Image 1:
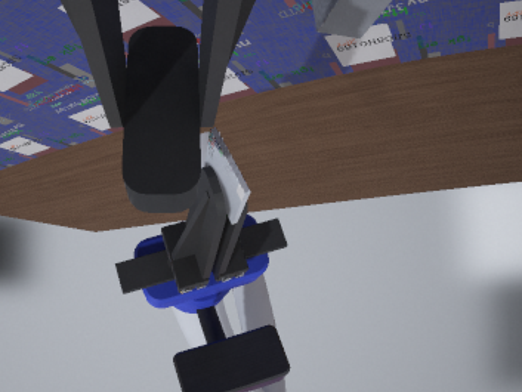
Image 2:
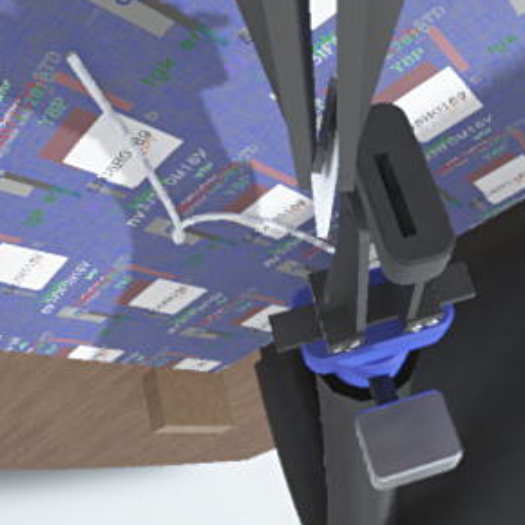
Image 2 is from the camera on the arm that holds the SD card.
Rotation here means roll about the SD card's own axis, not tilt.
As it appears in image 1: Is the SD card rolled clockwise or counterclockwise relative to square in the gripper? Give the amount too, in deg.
Counterclockwise, 8.1°
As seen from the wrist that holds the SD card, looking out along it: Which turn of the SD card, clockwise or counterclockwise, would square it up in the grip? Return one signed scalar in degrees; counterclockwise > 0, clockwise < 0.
8.1
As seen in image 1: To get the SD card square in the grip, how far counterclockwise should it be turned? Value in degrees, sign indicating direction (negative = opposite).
-8.1
